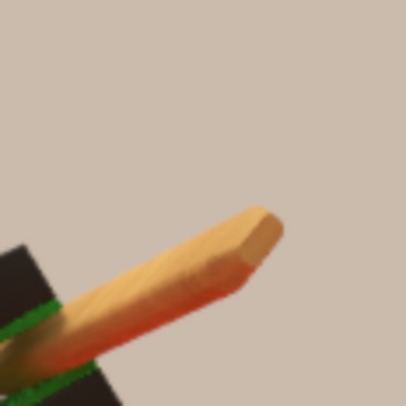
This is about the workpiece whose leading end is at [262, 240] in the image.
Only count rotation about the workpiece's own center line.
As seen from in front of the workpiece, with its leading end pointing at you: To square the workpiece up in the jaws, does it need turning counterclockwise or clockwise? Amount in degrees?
clockwise, 15 deg
